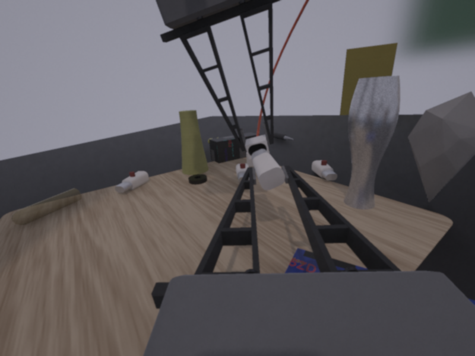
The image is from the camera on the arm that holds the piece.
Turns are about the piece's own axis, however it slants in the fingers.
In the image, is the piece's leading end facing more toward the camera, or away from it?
away

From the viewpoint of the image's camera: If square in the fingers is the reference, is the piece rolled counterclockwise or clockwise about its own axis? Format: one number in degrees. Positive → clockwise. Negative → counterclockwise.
-21

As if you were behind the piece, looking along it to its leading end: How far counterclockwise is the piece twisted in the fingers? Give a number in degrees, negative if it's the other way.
21

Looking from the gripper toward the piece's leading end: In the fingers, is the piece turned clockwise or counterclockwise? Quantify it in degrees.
21° counterclockwise

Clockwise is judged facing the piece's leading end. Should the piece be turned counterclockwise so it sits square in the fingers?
yes
